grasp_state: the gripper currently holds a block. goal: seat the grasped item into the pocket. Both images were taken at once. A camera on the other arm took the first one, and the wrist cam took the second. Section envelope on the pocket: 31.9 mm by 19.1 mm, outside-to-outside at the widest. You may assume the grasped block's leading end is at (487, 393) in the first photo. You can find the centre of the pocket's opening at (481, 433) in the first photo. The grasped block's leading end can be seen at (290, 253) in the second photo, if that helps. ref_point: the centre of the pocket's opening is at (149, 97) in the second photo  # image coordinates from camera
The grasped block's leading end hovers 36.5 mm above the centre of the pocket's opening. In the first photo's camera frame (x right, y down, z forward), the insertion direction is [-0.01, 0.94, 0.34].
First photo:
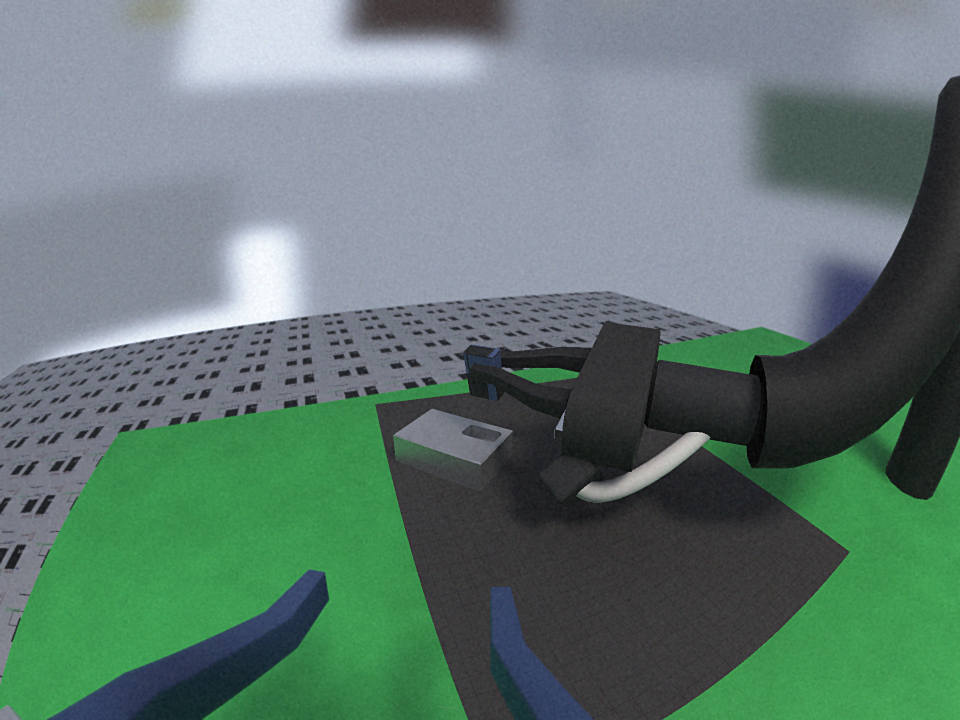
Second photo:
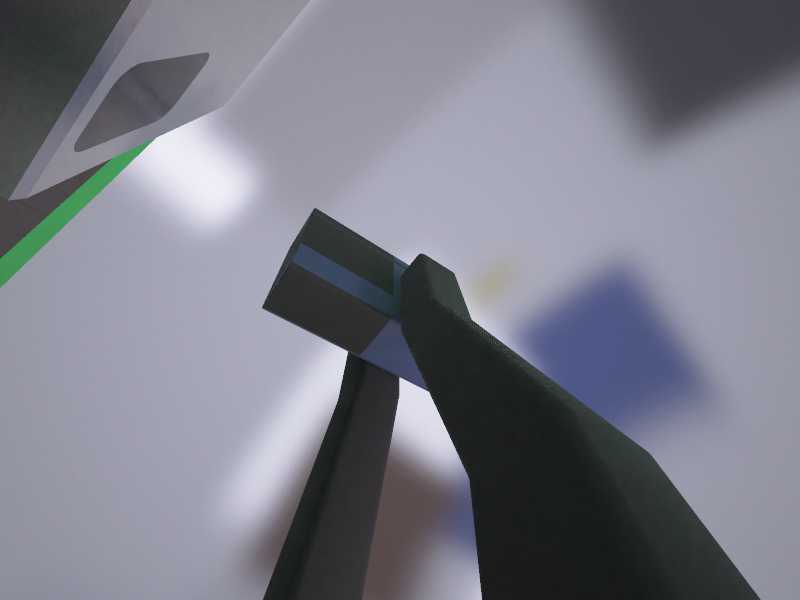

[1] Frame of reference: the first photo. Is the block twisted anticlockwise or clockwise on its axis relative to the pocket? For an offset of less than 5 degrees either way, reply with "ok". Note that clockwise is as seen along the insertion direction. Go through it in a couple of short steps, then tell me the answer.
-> Across its tip, its midline runs from (473, 390) to (501, 396)
Matched to the pocket, that would run from (473, 390) to (501, 396)
So it's rolled about 0°
So: ok

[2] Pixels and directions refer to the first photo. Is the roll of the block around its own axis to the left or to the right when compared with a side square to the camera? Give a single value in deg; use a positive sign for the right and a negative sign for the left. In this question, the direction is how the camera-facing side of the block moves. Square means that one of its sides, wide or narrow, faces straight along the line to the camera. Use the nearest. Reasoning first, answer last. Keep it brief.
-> Across its tip, its midline runs from (473, 390) to (501, 396)
Square to the camera, that would run from (471, 395) to (503, 391)
So it's rolled about 31° to the left
So: -31

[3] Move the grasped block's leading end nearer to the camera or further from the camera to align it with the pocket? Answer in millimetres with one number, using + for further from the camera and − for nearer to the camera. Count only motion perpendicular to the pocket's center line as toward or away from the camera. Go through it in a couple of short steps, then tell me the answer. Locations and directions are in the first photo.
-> The first photo: tip at (487, 393), pocket at (481, 433)
The second photo: tip at (290, 253), pocket at (149, 97)
Let g be the gap along the axis, d the offset away from the first photo's camera, and s the offset to the right in the first photo
s ≈ 4.1 mm
In the first photo it looks 32.5 mm out along the axis: 0.86 g + 0.51 d = 32.5
In the second photo it looks 4.5 mm across the axis (down is positive): 0.58 d + 0.82 s = 4.5
Solving: g = 36.6 mm, d = 2.0 mm
So: -2.0

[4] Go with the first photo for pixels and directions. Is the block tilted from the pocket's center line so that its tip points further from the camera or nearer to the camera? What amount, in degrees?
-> 11 degrees further

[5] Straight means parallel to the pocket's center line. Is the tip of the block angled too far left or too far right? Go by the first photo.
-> Too far right

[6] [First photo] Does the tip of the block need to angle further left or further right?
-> Further left
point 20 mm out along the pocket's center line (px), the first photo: (481, 412)
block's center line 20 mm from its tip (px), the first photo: (484, 373)
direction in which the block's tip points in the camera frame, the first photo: [0.12, 0.85, 0.51]
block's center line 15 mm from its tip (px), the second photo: (350, 287)
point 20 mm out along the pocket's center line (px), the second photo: (241, 180)
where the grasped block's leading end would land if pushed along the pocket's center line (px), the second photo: (131, 115)
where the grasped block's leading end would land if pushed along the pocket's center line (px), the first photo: (486, 432)

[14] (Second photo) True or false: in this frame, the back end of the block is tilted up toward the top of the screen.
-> True

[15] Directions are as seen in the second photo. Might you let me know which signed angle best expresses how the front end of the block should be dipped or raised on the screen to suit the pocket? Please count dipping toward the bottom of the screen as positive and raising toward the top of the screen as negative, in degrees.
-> -12°
